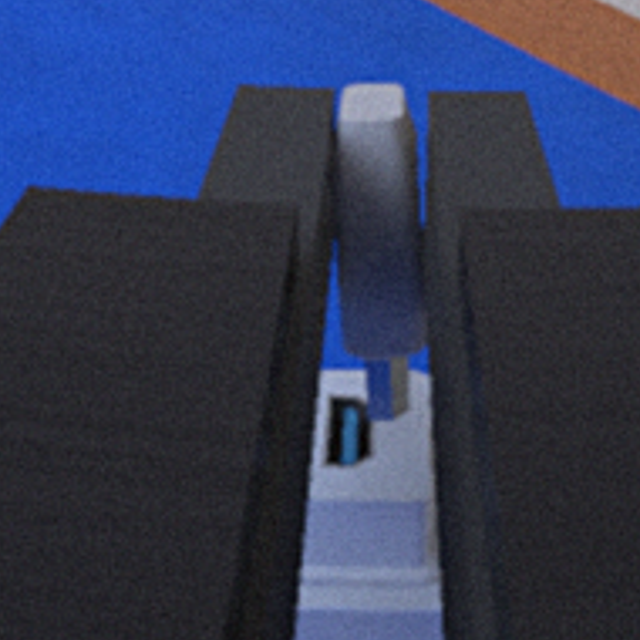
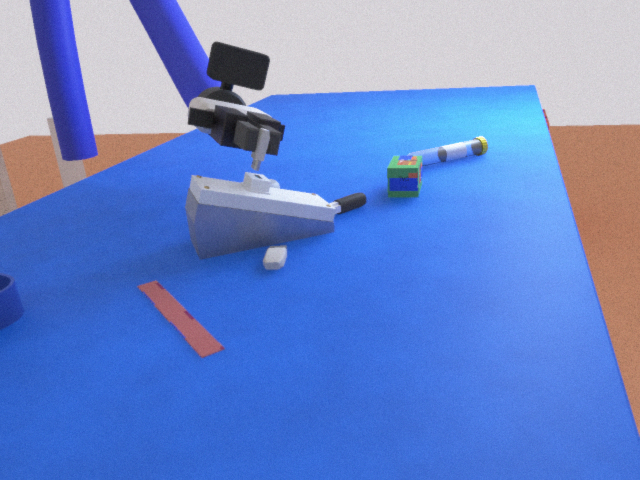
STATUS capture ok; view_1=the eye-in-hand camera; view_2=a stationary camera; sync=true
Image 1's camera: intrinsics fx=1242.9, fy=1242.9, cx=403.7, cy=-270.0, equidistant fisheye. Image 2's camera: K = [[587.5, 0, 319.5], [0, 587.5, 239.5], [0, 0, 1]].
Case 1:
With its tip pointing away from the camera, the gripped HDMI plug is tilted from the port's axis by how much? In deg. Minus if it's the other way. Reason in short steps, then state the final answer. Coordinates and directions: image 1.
If it were straight, the gripped HDMI plug would be seen about 57° from end-on
It's seen about 57° from end-on
Its rear end leans 57 - 57 = 0°
Final answer: 0
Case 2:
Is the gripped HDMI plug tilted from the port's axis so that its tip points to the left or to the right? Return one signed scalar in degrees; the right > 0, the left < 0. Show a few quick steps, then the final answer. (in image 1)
Tip at (389, 388)
30 mm back along its center line: (375, 152)
If it were straight, that would be at (392, 151)
The difference has a component of 17.4 px to the left
At about 9.56 px/mm, that's 17.4 / 9.56 = 1.8 mm
Its rear end leans asin(1.8 / 30) = 3° that way, so its tip points to the right
Final answer: +3
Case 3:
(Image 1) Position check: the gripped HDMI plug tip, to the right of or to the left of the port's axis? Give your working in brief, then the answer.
Tip at (389, 388), port at (349, 430)
Gap along the axis ≈ 6.2 mm
Pushed straight in, it lands at (389, 432)
Its miss has a component of 39.4 px to the right
Scale that way ≈ 8.74 px/mm
Offset = 39.4 / 8.74 = 4.5 mm
Final answer: Right
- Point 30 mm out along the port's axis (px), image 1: (349, 203)
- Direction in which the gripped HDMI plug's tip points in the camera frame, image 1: [0.05, 1.00, 0.05]
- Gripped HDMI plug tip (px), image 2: (254, 169)
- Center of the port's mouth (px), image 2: (257, 176)
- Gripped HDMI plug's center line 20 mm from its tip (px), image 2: (260, 147)
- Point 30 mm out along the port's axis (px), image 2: (264, 143)
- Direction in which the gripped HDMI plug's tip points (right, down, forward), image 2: [-0.28, 0.93, 0.23]
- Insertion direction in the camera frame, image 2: [-0.23, 0.94, 0.26]
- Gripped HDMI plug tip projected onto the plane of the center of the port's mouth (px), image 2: (253, 175)
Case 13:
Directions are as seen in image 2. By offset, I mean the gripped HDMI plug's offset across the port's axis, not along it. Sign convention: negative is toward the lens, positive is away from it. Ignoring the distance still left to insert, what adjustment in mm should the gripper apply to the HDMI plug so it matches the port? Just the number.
1.1
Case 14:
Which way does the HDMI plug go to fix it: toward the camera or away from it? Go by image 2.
Away from the camera, 1.1 mm.
